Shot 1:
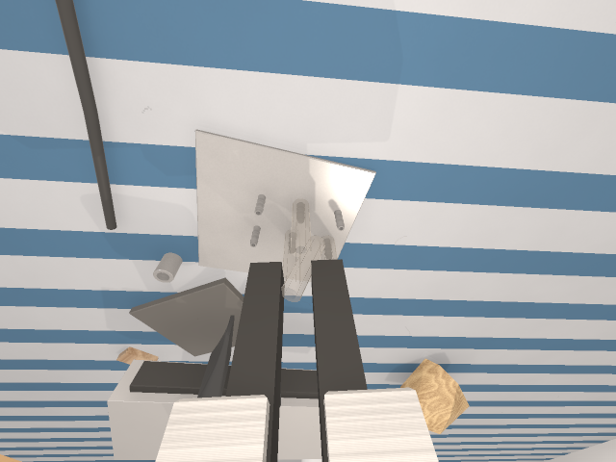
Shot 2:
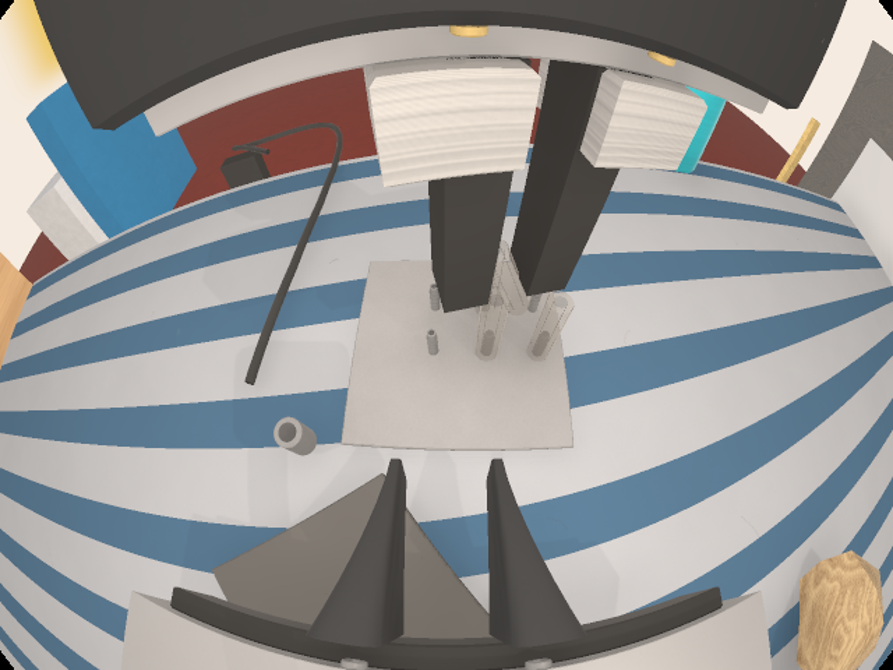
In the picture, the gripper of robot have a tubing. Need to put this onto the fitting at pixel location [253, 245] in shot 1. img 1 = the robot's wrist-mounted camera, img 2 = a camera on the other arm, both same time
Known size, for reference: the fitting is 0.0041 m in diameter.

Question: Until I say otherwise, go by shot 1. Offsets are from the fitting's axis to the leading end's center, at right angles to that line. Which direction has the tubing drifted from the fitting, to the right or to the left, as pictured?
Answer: It has drifted to the right.

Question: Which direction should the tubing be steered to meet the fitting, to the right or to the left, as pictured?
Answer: It should be steered to the left.

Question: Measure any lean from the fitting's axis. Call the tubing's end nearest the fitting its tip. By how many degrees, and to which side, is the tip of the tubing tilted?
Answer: 21° to the right

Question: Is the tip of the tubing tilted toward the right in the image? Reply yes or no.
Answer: yes

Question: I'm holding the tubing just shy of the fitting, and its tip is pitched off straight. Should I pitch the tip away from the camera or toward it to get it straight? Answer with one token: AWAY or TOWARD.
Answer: AWAY

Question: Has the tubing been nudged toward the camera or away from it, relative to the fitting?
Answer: Toward it
